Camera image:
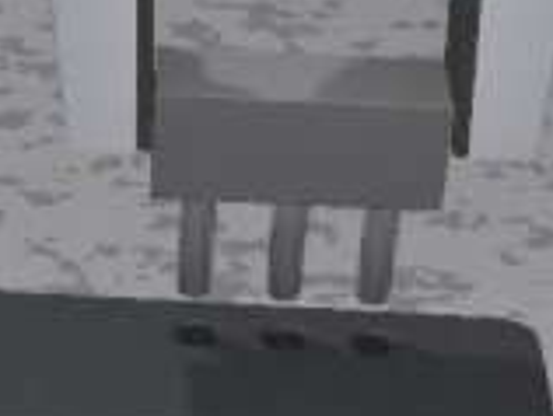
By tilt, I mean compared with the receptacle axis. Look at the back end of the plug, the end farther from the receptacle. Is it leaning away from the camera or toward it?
Toward it
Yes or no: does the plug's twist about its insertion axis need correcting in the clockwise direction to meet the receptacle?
Yes
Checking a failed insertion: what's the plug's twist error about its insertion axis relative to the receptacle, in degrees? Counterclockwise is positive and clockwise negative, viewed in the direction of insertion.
3°
